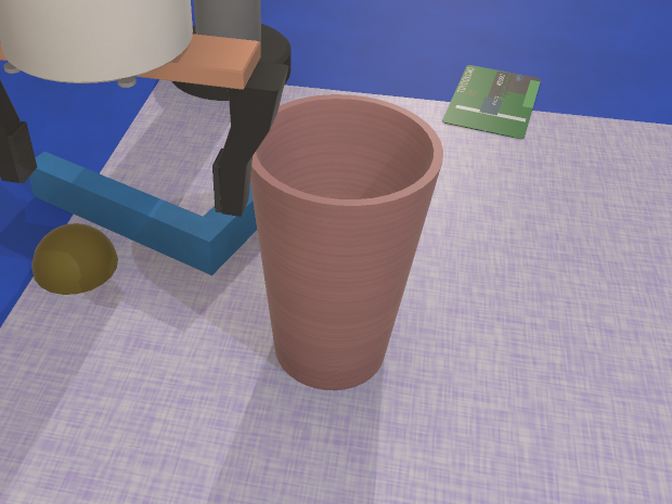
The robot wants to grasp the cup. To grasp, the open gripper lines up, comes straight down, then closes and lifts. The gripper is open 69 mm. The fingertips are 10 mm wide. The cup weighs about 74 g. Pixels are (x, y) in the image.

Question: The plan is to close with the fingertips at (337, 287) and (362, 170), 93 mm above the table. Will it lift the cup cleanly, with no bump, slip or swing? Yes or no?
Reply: Yes
